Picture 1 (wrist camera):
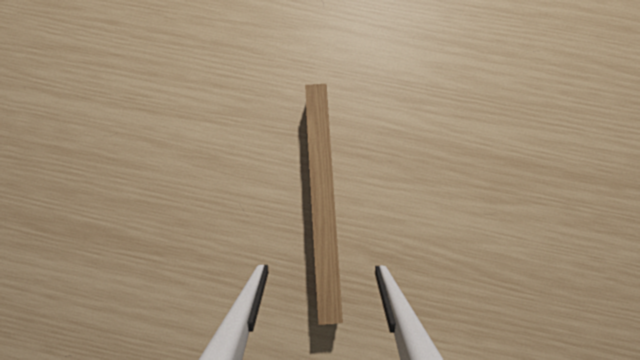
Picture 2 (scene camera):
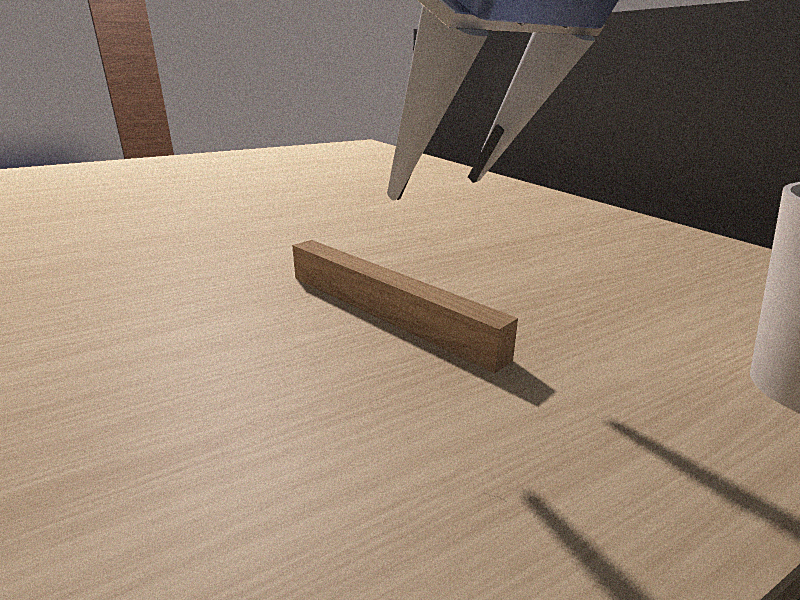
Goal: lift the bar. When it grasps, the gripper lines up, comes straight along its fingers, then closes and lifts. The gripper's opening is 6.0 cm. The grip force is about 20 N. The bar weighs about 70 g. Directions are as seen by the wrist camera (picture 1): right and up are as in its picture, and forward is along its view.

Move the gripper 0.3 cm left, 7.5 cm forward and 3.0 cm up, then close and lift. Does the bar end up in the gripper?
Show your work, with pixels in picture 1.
Open fingertips: (282, 203) and (353, 203)
Their height above the table: 3.0 cm
Way in: clear.
The fingers overlap it by 0.1 cm from their tips.
They meet a corner or a slope.
That's too steep for friction to hold.
Answer: No
